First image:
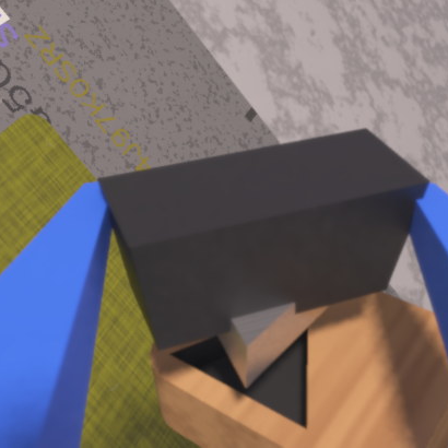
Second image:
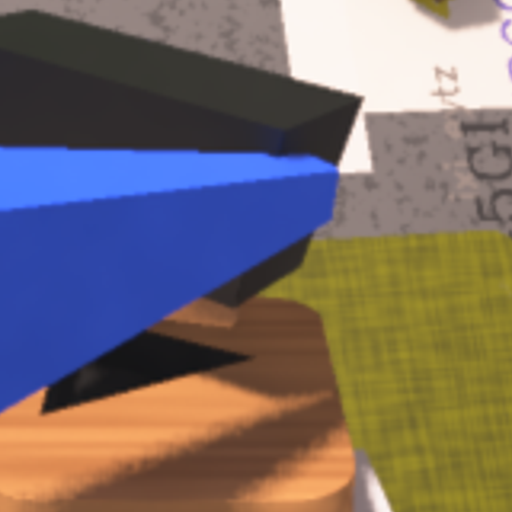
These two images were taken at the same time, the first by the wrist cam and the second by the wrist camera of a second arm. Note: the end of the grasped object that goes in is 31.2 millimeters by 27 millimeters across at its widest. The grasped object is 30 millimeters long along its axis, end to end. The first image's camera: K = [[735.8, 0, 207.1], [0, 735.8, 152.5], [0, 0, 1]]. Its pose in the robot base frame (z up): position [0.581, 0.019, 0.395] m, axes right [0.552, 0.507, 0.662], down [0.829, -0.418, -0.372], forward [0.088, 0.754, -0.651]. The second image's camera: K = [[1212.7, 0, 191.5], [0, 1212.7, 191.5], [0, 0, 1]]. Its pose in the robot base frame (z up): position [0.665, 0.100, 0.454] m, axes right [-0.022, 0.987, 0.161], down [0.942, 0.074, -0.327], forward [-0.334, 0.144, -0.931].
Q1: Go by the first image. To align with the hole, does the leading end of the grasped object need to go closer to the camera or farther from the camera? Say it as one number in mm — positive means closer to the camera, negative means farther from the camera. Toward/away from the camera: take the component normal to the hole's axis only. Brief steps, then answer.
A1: The first image: leading end at (257, 318), hole at (260, 356)
The second image: leading end at (119, 284), hole at (121, 358)
Let g be the gap along the axis, d the offset away from the first image's camera, and s the offset to the right in the first image
s ≈ 0.0 mm
In the first image it looks 7.0 mm out along the axis: 0.65 g + 0.76 d = 7.0
In the second image it looks 0.0 mm across the axis (right is positive): 0.84 d + 0.55 s = 0.0
Solving: g = 10.8 mm, d = 0.0 mm
Answer: 0.0

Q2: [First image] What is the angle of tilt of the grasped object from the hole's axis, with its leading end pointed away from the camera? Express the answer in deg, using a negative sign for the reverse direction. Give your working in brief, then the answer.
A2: If it were straight, the grasped object would be seen about 43° from end-on
It's seen about 48° from end-on
Its tail end leans 48 - 43 = 5° farther from the camera, so its leading end points closer to the camera
Answer: -5

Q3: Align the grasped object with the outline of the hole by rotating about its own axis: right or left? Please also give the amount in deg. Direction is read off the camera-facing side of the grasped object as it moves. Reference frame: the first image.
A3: Right, 32 degrees

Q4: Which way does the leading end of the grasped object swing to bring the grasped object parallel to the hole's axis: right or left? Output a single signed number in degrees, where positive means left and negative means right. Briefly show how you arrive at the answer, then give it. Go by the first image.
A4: Leading end at (257, 318)
30 mm back along its center line: (263, 182)
If it were straight, that would be at (246, 189)
The difference has a component of 17.1 px right
At about 6.06 px/mm, that's 17.1 / 6.06 = 2.8 mm
Its tail end leans asin(2.8 / 30) = 5° that way, so its leading end points left
Answer: -5

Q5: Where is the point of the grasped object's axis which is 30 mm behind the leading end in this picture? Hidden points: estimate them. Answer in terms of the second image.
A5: (141, 64)

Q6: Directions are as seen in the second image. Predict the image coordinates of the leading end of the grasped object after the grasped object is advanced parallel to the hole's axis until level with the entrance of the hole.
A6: (121, 357)

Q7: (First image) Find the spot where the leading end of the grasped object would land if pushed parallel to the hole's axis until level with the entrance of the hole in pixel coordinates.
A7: (260, 356)
